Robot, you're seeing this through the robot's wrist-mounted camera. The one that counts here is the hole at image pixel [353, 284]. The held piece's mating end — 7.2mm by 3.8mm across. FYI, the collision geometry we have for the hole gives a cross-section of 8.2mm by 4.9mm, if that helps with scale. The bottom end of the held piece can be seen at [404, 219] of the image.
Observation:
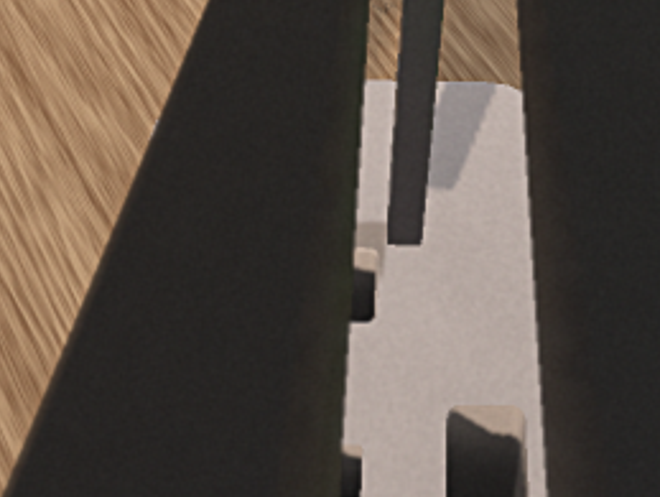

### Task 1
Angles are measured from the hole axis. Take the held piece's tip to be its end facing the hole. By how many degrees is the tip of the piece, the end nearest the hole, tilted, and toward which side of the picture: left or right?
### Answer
3° to the left
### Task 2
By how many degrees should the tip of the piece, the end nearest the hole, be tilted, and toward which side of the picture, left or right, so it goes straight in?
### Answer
3° to the right
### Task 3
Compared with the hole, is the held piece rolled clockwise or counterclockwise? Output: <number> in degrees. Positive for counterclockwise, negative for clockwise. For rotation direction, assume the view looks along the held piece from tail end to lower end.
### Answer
0
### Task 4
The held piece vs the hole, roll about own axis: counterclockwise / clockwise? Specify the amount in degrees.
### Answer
0°
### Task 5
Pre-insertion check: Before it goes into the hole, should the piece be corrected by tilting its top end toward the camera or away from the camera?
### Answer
Its top end should be tilted 9° toward the camera.
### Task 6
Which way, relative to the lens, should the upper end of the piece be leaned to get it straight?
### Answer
Toward the lens
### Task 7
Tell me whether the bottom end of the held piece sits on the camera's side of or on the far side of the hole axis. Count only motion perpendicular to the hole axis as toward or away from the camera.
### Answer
Far side
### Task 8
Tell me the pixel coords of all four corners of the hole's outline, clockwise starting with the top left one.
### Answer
[333, 250], [376, 250], [374, 320], [329, 320]
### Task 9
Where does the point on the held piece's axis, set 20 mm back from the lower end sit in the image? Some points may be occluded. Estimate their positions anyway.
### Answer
[414, 96]
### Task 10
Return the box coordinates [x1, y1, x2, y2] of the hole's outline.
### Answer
[329, 250, 376, 320]
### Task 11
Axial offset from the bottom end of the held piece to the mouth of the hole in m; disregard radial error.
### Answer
0.005 m
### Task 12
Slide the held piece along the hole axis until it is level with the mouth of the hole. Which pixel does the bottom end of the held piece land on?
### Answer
[404, 240]
